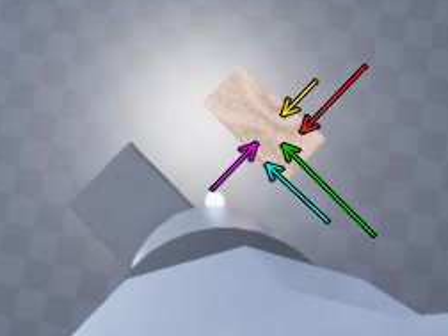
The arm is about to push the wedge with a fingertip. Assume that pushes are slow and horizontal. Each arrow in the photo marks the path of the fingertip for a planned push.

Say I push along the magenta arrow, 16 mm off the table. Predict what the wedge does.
It slides along with almost no turn.
